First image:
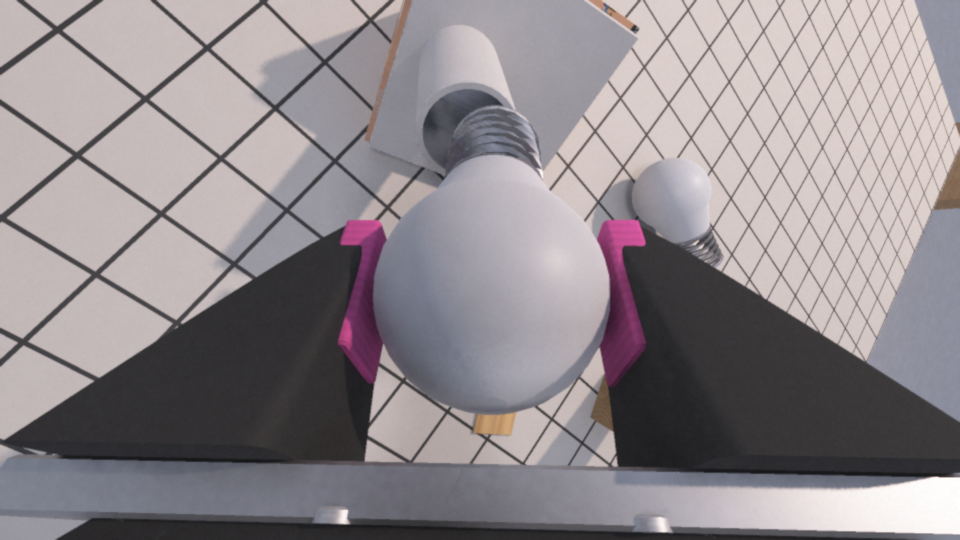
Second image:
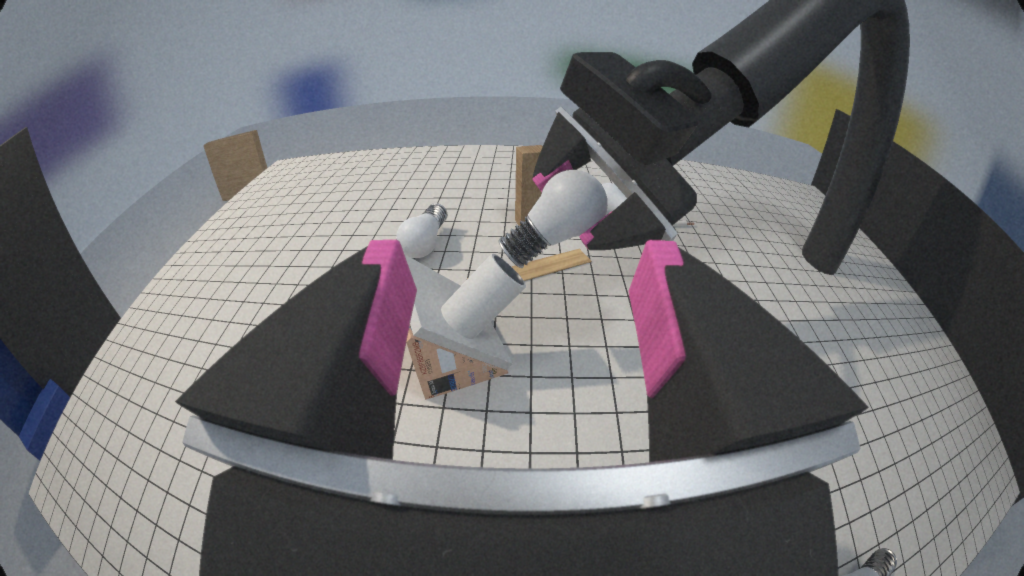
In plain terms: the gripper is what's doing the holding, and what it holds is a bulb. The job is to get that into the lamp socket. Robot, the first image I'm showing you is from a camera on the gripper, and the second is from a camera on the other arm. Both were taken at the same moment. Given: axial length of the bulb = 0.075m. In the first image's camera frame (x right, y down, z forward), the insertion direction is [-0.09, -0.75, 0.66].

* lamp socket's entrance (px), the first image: (467, 135)
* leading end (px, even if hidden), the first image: (494, 147)
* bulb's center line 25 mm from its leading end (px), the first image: (493, 200)
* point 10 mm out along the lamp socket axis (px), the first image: (470, 153)
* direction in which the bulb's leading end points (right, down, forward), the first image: [0.04, -0.75, 0.66]
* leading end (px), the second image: (510, 254)
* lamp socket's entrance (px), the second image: (509, 270)
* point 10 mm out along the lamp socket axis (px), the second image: (519, 259)
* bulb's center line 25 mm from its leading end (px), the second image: (539, 230)
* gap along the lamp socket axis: 8 mm
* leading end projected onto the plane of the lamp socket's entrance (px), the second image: (502, 262)
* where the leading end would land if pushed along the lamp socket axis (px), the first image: (491, 133)

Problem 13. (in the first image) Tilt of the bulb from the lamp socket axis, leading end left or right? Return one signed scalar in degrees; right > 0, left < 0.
+7

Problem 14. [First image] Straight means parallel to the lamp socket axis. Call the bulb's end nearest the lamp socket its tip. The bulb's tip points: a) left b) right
b

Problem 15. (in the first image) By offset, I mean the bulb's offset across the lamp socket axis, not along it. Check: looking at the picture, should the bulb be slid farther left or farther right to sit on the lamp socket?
Farther left

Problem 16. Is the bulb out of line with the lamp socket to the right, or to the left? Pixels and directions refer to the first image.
right

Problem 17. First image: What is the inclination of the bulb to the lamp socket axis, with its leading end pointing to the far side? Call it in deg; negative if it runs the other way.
+1

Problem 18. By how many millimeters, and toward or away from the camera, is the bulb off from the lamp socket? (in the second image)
2 mm away from the camera.

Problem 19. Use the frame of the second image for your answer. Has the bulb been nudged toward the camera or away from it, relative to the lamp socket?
Away from it
